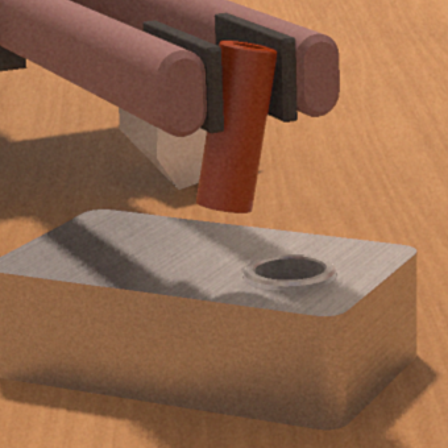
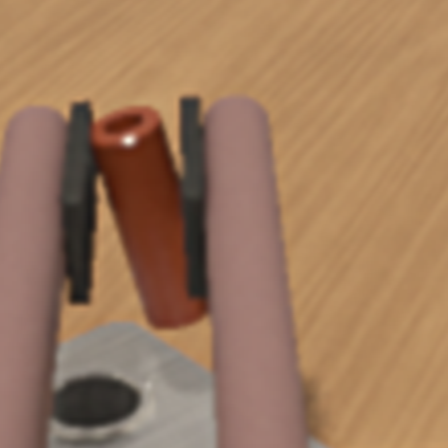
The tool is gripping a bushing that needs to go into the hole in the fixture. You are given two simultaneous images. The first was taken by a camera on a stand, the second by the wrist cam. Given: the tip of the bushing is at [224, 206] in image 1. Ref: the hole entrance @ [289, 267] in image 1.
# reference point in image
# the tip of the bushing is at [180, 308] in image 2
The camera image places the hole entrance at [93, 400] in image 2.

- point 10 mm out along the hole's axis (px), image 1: [287, 195]
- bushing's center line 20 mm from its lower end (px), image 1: [247, 51]
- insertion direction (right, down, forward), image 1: [0.00, 0.94, 0.35]
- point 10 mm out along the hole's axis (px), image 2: [87, 312]
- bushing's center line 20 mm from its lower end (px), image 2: [125, 130]
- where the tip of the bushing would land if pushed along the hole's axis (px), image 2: [185, 395]
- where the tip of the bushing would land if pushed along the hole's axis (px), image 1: [227, 279]
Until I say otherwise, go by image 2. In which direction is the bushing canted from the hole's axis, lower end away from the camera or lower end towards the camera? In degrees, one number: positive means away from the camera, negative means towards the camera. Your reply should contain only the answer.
0
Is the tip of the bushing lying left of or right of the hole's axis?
right
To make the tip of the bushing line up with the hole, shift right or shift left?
left
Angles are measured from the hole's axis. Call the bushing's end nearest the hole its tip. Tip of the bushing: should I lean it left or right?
Left.
